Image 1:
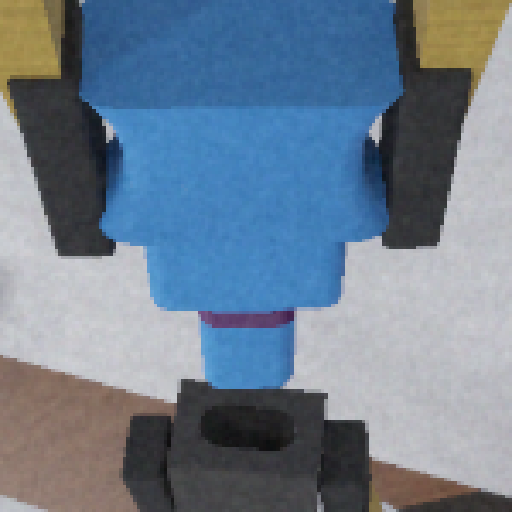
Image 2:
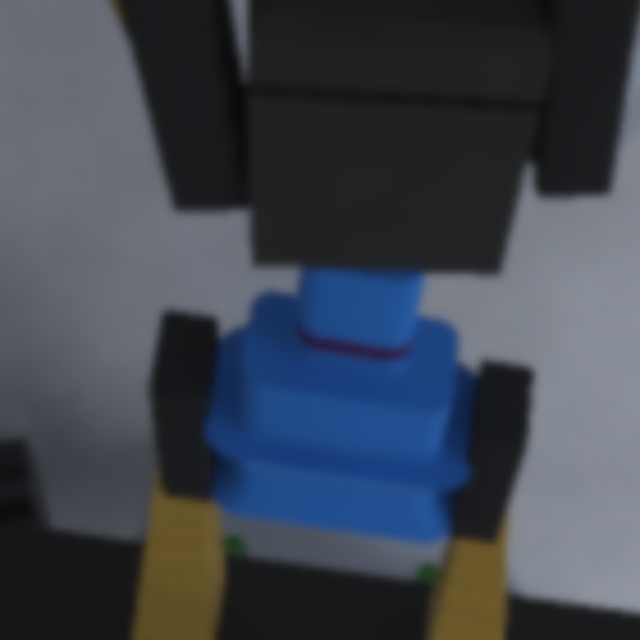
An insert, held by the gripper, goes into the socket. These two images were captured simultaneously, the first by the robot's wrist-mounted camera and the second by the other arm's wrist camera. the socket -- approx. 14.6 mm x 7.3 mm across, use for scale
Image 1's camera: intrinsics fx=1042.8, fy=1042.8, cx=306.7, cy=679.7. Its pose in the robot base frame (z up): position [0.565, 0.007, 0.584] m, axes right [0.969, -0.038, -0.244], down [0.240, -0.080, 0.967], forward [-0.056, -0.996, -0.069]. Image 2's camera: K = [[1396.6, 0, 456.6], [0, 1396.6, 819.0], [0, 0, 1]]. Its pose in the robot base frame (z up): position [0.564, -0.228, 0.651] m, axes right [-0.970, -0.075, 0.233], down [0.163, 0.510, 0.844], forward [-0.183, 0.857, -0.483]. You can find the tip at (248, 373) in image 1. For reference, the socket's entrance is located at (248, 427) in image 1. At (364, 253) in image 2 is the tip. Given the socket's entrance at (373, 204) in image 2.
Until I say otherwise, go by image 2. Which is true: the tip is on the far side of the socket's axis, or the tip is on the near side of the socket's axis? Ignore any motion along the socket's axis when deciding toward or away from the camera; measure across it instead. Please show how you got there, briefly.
Image 2: tip at (364, 253), socket at (373, 204)
Image 1: tip at (248, 373), socket at (248, 427)
Let g be the gap along the axis, d the offset away from image 2's camera, and s the offset to the right in image 2
s ≈ -0.4 mm
In image 2 it looks 4.6 mm out along the axis: 0.65 g - 0.76 d = 4.6
In image 1 it looks 7.4 mm out along the axis: 0.53 g + 0.85 d + 0.03 s = 7.4
Solving: g = 10.0 mm, d = 2.5 mm
Final answer: Far side
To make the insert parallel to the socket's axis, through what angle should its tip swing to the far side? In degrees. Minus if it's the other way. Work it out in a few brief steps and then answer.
Tip at (364, 253)
30 mm back along its center line: (346, 399)
If it were straight, that would be at (347, 421)
The difference has a component of 21.1 px to the far side
At about 7.21 px/mm, that's 21.1 / 7.21 = 2.9 mm
Its tail end leans asin(2.9 / 30) = 6° that way, so its tip points to the near side
Final answer: 6
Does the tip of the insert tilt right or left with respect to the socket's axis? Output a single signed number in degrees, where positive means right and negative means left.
1
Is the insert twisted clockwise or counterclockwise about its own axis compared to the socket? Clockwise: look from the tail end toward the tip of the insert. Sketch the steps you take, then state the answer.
Across its tip, its midline runs from (304, 242) to (423, 263)
Matched to the socket, that would run from (303, 250) to (424, 255)
So it's rolled about 8° counterclockwise
Final answer: Counterclockwise
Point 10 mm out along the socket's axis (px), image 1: (246, 389)
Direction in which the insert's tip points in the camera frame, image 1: [-0.03, 0.40, 0.91]
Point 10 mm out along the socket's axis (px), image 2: (366, 275)
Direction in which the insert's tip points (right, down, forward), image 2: [0.14, -0.20, -0.97]
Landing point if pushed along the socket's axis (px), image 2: (371, 180)
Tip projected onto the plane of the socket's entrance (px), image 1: (250, 412)
